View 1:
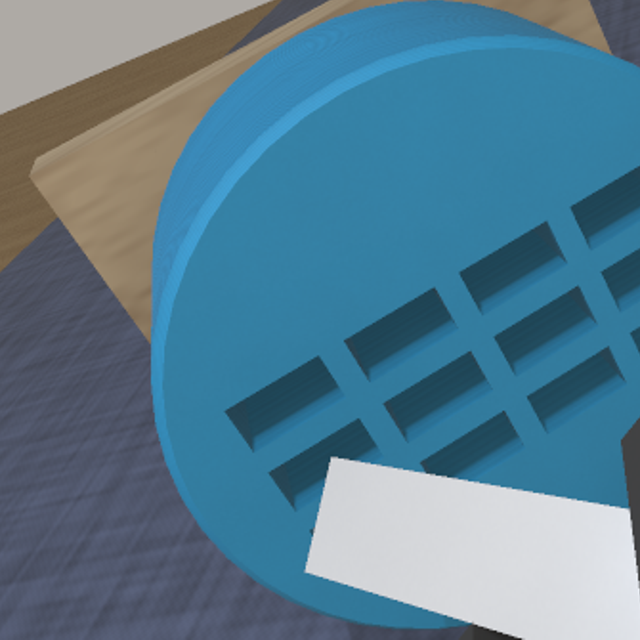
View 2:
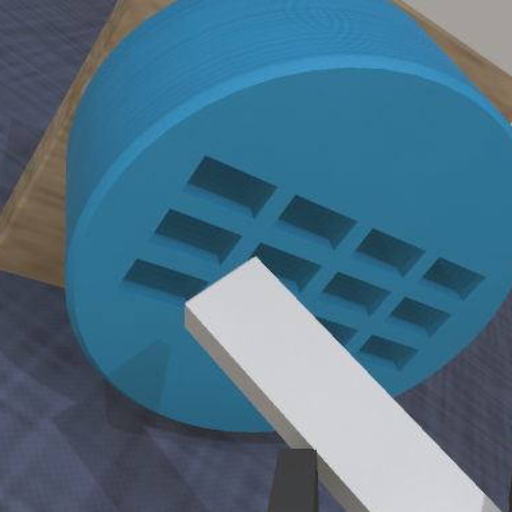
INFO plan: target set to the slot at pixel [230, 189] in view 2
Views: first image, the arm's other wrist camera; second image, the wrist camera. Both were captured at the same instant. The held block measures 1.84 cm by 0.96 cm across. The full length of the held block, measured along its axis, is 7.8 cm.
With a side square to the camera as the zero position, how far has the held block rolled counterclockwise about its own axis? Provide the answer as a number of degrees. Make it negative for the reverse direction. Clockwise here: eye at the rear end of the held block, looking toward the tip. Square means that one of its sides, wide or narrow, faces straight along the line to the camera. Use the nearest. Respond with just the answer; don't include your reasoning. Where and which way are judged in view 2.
-22
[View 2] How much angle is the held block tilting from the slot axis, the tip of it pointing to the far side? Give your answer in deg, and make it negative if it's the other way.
-24
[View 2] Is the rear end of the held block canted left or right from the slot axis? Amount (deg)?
Right, 26°
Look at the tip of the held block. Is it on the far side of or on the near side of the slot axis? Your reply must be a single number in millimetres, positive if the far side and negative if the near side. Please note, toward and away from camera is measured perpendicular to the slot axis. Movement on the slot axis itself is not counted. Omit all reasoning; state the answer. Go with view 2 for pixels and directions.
+9
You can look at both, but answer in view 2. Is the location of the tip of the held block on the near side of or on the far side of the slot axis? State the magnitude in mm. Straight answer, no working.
Far side, 9 mm
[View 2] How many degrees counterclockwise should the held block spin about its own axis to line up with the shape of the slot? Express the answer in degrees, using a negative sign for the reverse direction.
-35
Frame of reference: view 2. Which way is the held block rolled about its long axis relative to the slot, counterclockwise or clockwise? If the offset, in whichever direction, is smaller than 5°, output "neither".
Counterclockwise
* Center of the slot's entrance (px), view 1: (286, 404)
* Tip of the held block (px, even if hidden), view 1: (338, 516)
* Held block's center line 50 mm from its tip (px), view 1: (568, 571)
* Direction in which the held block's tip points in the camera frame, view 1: [-0.73, 0.07, 0.68]
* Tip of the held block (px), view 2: (219, 289)
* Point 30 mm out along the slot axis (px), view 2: (256, 275)
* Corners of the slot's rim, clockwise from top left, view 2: (205, 155), (278, 186), (253, 220), (181, 191)
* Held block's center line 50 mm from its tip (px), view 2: (386, 471)
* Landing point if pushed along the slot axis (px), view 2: (204, 228)
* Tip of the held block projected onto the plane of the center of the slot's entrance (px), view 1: (320, 450)
